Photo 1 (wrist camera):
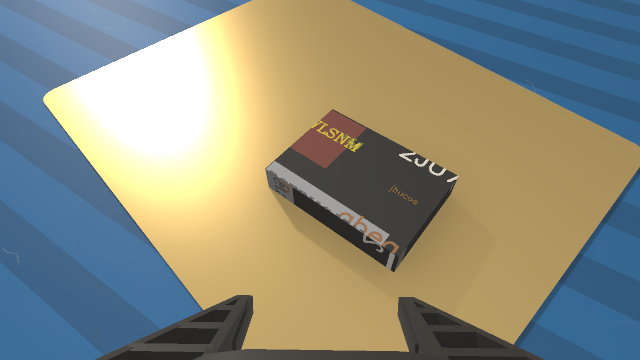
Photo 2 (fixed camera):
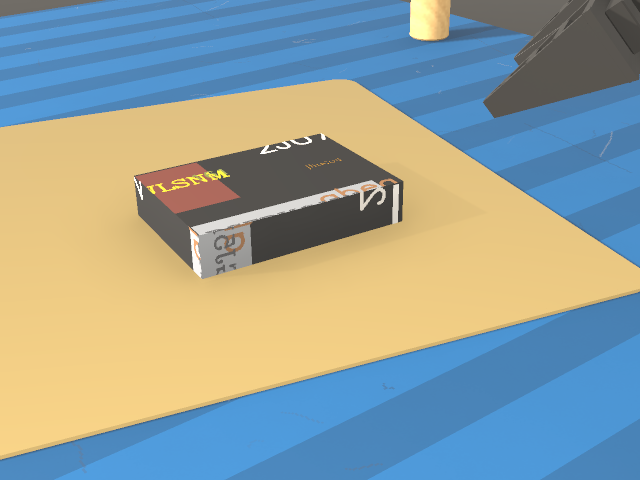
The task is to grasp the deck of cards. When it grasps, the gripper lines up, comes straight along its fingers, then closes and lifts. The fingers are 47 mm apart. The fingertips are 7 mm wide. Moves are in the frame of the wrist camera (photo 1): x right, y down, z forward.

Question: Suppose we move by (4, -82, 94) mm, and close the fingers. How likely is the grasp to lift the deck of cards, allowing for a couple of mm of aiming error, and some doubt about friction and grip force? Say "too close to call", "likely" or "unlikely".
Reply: unlikely

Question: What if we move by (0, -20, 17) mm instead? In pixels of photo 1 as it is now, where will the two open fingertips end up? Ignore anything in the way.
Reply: (261, 235) and (388, 237)

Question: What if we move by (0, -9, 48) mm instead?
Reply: (271, 249) and (376, 250)

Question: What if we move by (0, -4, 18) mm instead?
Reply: (261, 276) and (388, 278)

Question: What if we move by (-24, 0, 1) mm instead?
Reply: (179, 303) and (322, 305)

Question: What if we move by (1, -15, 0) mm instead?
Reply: (255, 258) and (400, 260)

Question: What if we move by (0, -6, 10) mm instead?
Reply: (259, 277) and (393, 278)

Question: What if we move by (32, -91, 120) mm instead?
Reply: (336, 100) and (410, 100)
